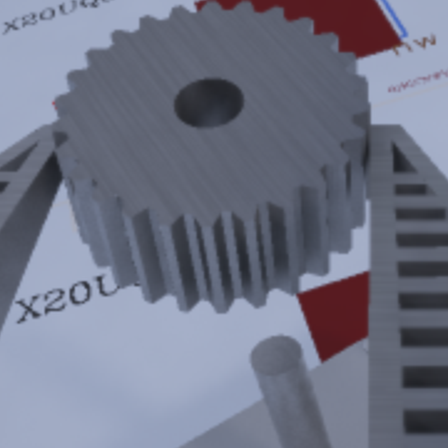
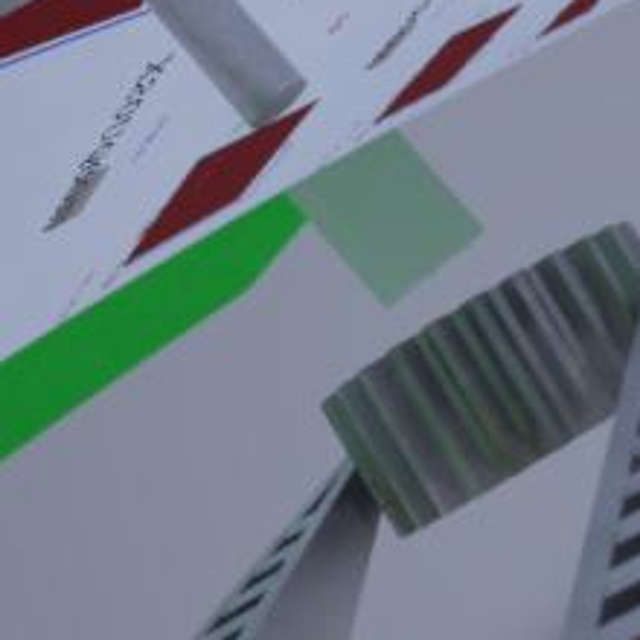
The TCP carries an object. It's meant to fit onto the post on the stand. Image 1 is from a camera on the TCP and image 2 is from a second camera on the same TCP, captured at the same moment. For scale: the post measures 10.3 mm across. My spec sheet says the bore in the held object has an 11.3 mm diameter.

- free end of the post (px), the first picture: (275, 355)
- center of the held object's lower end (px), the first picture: (221, 192)
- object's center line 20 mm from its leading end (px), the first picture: (209, 108)
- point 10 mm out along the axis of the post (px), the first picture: (264, 320)
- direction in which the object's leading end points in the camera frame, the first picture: [0.00, 0.70, 0.71]
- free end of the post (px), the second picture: (279, 105)
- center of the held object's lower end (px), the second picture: (475, 314)
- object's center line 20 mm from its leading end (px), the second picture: (549, 437)
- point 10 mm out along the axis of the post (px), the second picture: (324, 157)
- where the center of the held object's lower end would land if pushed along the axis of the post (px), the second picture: (288, 100)
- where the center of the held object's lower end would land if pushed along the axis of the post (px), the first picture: (272, 348)
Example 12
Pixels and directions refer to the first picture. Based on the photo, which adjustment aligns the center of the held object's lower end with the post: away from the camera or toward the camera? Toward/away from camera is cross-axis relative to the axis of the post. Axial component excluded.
toward
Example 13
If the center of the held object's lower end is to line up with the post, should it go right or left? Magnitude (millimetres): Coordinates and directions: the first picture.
0 mm
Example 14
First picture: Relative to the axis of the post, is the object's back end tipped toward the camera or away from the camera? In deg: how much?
toward, 10°
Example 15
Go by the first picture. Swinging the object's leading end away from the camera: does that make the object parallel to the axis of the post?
no
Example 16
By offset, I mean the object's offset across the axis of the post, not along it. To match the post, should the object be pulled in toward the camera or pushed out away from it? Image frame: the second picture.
Pulled in
